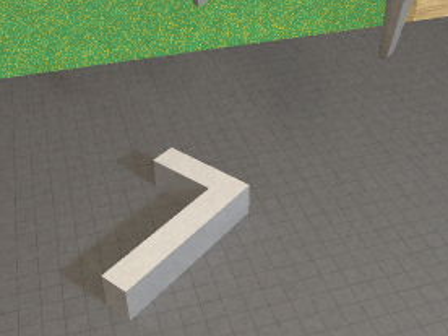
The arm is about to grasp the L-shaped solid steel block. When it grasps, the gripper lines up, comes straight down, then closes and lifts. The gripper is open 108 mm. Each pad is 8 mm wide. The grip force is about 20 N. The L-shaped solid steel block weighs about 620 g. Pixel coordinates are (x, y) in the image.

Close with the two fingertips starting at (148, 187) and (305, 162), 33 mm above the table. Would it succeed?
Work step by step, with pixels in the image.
Way in: clear.
Between the pads: nothing. They close 8 mm short of it.
Answer: No.
